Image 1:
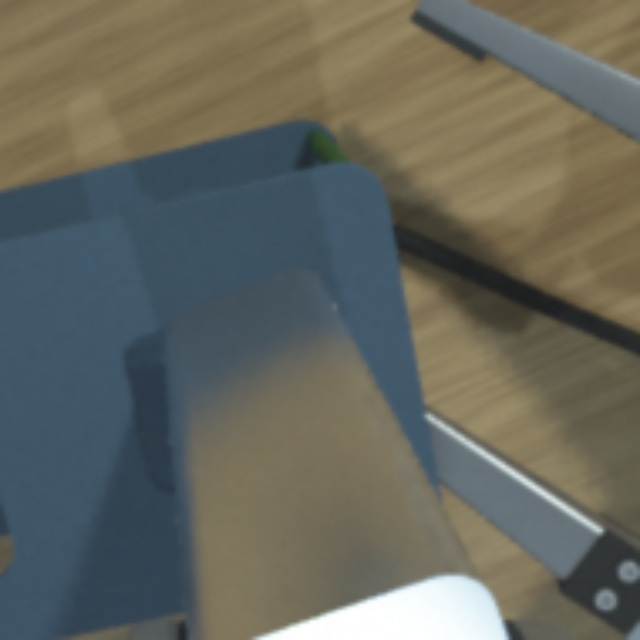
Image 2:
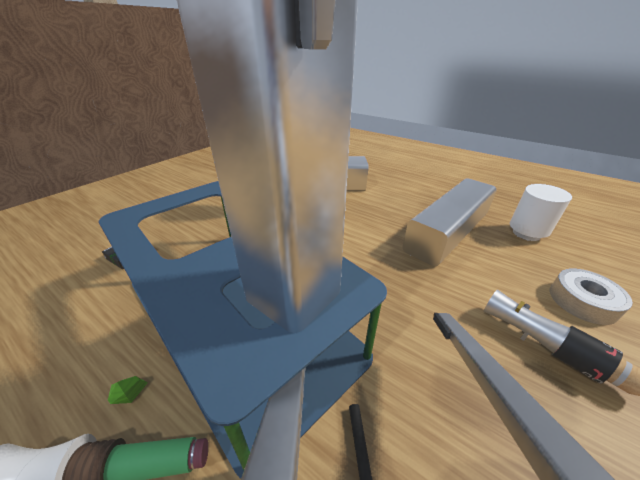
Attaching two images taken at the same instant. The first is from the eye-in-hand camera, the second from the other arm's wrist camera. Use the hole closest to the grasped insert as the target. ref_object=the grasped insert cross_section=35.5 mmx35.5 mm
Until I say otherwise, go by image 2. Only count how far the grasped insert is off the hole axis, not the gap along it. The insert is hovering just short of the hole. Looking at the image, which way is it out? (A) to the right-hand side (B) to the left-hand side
A
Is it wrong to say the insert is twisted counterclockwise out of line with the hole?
No
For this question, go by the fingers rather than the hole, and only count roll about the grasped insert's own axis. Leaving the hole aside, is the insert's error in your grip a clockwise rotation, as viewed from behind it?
No
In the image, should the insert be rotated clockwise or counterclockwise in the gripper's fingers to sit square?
clockwise
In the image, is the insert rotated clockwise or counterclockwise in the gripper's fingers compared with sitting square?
counterclockwise
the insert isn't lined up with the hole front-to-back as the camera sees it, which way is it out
forward, toward the camera
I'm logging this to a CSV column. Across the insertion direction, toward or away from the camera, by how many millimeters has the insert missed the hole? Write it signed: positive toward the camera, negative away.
5.5
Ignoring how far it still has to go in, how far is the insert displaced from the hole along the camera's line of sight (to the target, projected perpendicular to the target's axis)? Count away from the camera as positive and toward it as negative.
-5.5 mm
